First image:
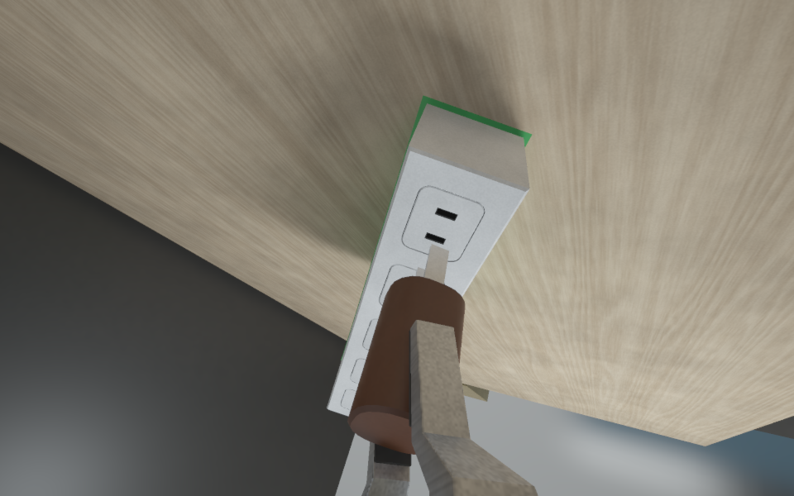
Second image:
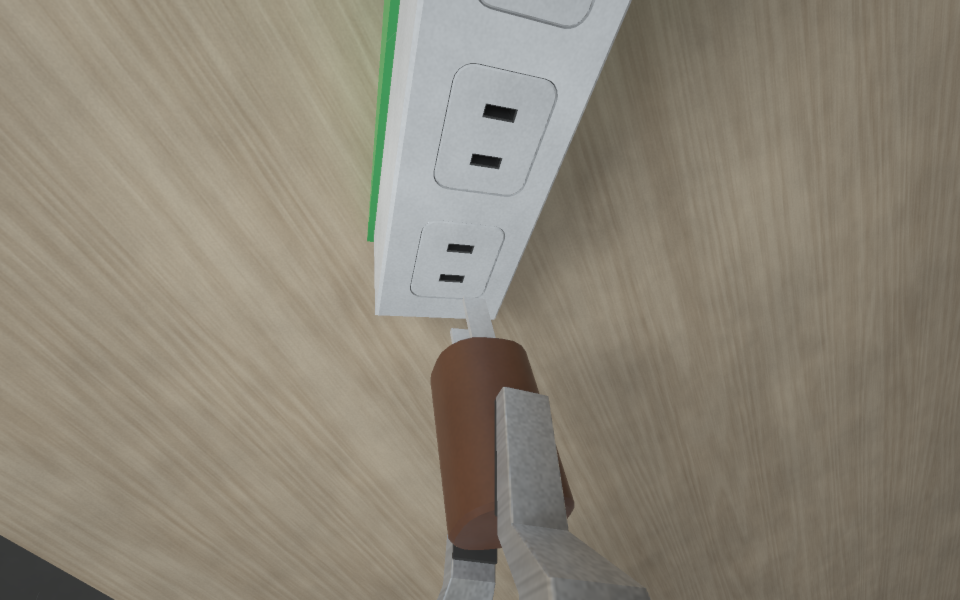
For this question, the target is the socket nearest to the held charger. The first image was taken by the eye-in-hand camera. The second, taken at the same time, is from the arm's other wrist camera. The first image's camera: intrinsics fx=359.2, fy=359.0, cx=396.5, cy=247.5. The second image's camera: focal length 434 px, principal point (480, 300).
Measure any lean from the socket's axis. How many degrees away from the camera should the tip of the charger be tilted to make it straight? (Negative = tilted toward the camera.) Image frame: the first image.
3°

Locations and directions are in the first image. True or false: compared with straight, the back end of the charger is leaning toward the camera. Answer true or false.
false

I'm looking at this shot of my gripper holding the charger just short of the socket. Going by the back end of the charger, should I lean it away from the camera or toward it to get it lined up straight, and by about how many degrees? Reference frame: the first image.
Toward the camera, 3°

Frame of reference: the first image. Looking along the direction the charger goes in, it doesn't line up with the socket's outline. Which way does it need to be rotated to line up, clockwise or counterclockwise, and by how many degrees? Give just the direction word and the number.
counterclockwise 4

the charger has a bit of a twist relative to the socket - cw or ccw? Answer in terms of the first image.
cw

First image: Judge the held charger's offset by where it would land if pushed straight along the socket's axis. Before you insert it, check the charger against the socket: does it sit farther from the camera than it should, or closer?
Closer
